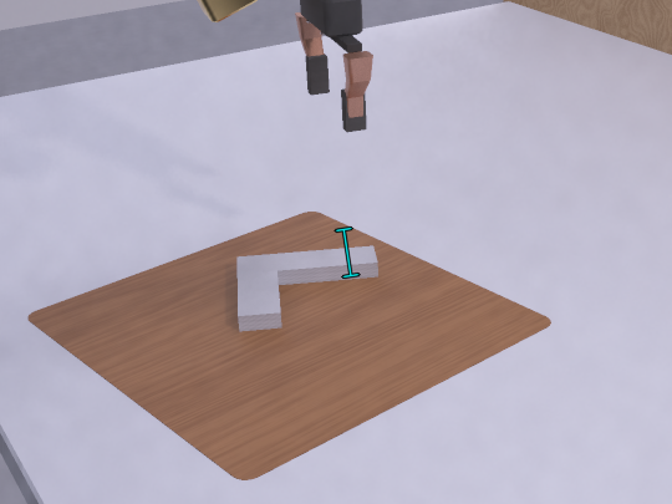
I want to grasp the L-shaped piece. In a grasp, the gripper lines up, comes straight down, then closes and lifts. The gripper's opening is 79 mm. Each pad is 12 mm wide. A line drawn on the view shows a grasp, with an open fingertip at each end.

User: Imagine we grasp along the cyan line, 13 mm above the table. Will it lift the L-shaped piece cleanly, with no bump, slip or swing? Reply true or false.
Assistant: false
